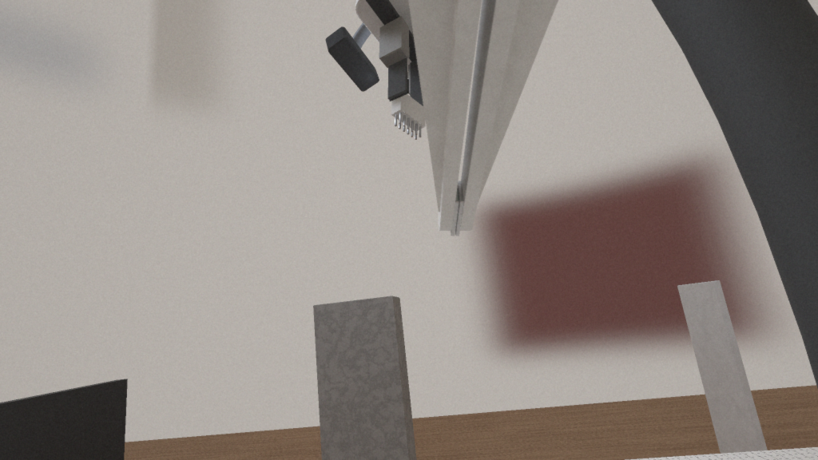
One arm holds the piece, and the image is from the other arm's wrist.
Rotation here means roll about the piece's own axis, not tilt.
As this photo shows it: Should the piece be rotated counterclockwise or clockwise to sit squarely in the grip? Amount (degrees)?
clockwise, 12 deg
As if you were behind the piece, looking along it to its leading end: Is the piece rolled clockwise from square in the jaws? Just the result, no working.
yes
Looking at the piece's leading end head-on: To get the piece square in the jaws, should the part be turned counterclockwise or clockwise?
clockwise
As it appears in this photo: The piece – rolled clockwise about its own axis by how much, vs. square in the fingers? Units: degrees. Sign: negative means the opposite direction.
-12
